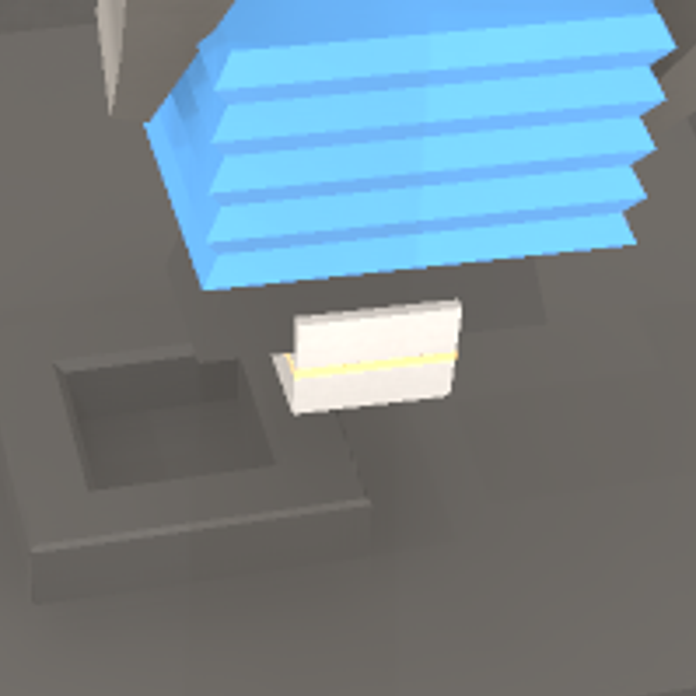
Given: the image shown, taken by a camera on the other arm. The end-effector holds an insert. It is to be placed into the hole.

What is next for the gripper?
Swing the insert's upper end 3 degrees left, pivoting on its tip. Shift the insert 13.8 mm left. Then slide it straight in.
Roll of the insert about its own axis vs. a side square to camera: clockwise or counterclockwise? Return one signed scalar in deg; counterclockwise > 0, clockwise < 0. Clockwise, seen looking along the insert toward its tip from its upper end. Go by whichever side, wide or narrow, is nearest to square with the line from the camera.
19
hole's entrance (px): [168, 411]
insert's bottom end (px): [349, 354]
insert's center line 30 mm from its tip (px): [386, 14]
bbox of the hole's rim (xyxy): [63, 342, 276, 483]
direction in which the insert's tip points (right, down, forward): [-0.08, 0.63, 0.77]
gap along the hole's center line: 6.4 mm
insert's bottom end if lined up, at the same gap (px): [167, 346]
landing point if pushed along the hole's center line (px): [346, 418]
